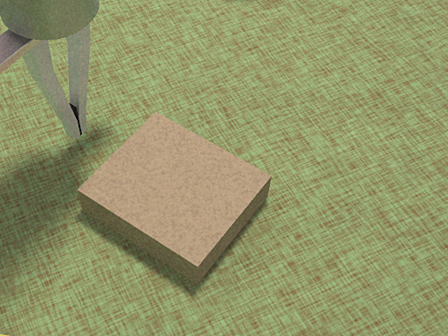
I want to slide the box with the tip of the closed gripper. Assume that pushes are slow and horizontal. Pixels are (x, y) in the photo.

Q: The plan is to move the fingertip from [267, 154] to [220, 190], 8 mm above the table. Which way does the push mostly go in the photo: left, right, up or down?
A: left

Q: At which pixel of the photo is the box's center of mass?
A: [175, 193]

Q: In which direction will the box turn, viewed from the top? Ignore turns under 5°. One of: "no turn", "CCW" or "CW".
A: CW
